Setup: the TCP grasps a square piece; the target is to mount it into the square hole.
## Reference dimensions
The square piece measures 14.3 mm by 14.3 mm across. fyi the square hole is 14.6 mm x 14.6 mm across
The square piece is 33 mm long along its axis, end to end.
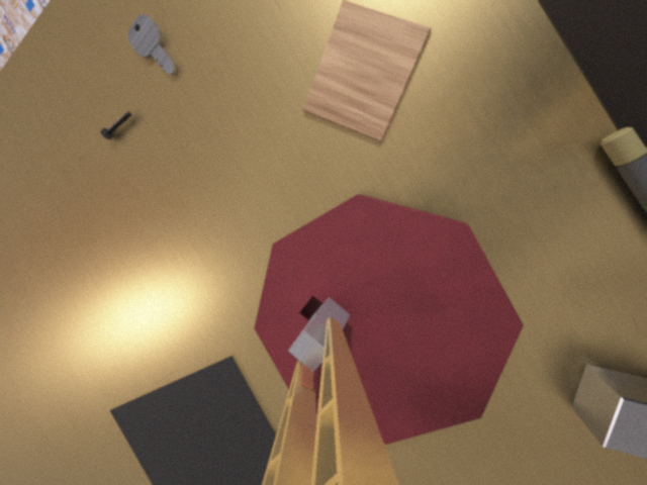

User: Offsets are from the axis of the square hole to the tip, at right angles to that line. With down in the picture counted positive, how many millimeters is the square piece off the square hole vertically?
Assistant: -4 mm

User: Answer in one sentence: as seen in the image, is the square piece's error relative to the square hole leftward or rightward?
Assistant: Its error is rightward.

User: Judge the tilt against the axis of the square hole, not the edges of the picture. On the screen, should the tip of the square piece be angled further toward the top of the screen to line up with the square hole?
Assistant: No

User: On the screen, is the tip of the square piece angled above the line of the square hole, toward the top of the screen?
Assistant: Yes

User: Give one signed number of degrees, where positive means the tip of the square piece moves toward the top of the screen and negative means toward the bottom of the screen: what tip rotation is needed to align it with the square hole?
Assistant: -6

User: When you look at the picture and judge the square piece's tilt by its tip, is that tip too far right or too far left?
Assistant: The tip is too far right.

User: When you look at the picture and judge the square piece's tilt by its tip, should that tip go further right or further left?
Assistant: The tip should go further left.
